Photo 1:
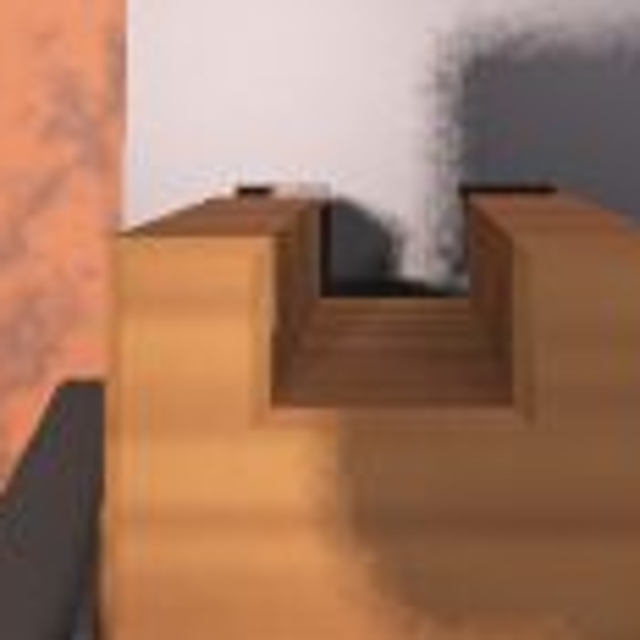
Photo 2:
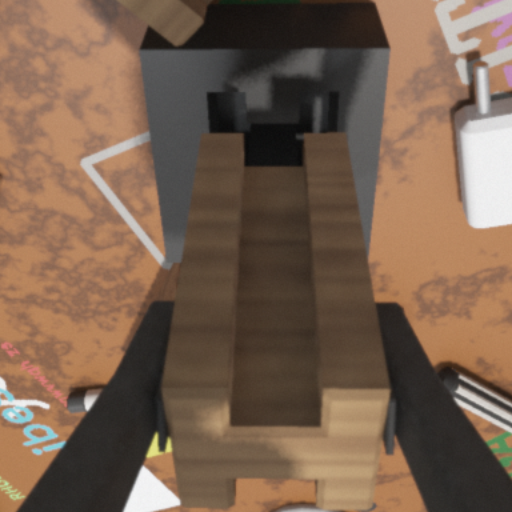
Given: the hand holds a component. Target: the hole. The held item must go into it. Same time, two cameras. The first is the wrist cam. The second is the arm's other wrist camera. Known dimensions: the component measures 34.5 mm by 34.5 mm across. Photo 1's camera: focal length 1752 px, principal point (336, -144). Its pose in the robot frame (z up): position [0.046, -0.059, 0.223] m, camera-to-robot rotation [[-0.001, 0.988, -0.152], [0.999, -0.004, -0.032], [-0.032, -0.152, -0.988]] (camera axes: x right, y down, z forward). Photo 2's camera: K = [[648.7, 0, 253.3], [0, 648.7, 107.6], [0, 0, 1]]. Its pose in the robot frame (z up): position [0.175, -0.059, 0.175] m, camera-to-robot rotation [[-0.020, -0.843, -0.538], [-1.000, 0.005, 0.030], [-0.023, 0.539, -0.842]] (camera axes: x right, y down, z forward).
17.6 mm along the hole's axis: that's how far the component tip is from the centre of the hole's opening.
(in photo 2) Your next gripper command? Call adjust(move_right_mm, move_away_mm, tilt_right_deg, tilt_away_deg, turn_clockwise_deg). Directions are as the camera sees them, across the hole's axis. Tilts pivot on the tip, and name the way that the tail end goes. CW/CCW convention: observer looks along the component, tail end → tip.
adjust(-0.1, 0.0, 0, 0, 0)
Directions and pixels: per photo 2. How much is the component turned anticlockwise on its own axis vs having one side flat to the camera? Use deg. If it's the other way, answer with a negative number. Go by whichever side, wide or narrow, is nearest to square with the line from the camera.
-0.1
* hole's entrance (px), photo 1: (395, 350)
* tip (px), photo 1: (394, 373)
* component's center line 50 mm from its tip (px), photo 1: (393, 473)
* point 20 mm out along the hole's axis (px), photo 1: (395, 376)
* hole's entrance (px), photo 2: (273, 145)
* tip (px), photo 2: (273, 186)
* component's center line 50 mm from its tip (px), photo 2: (274, 355)
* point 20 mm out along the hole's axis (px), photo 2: (273, 192)
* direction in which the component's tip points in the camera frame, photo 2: [0.02, -0.54, 0.84]
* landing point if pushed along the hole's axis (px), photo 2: (273, 145)
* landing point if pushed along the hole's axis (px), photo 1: (394, 351)
